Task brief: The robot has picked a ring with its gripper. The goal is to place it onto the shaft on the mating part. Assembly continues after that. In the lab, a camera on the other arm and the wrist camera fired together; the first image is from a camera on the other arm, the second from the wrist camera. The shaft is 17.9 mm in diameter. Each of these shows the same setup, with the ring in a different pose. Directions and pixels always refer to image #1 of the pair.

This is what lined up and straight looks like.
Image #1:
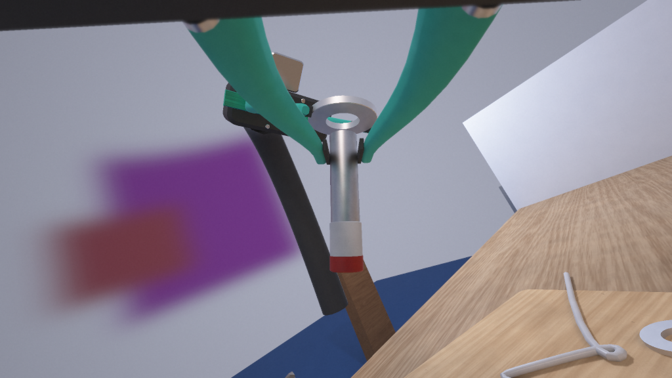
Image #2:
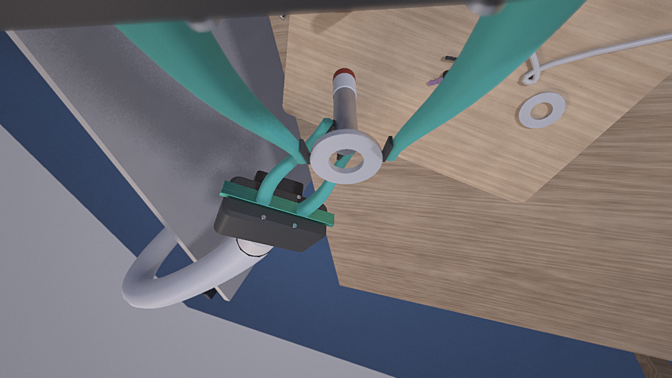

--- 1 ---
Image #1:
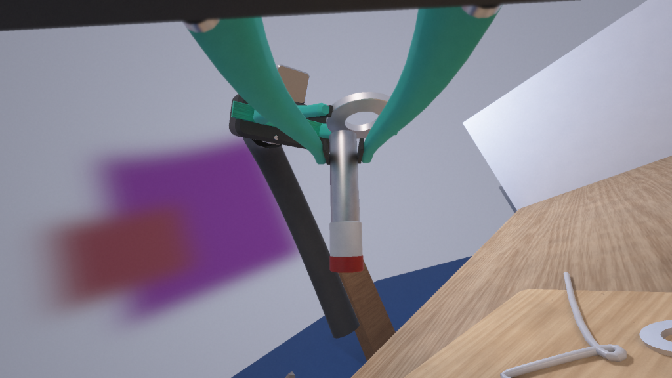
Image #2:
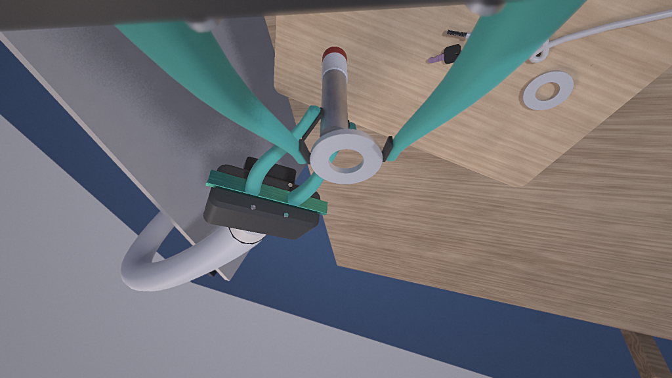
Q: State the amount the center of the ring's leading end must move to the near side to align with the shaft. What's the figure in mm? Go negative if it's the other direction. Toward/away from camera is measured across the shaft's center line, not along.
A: -6
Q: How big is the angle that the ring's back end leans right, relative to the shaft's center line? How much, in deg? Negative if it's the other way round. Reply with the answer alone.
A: -3
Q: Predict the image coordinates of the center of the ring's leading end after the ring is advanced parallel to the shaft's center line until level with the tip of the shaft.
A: (362, 131)
